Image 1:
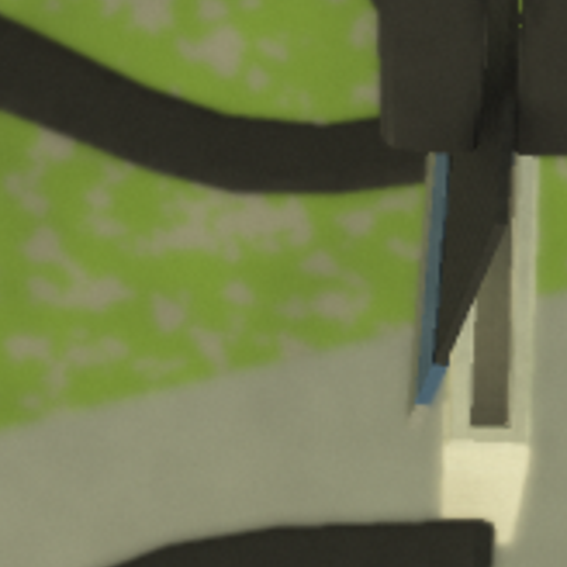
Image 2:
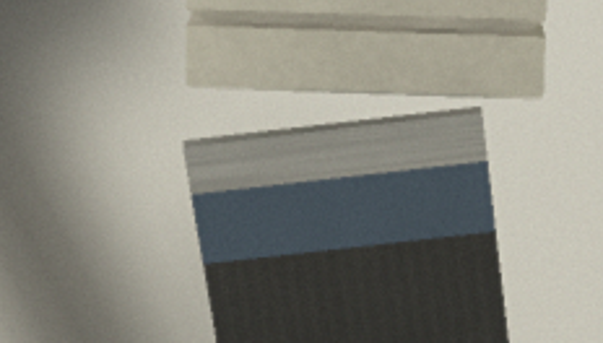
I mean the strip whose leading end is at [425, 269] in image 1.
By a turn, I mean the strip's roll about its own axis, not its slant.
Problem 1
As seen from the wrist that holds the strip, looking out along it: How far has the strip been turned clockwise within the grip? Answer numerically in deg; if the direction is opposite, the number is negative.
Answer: 2

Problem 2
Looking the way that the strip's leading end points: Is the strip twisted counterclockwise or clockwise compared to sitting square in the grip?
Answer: clockwise

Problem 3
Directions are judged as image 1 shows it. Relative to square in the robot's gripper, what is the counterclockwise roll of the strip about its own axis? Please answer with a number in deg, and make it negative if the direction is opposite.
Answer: -2
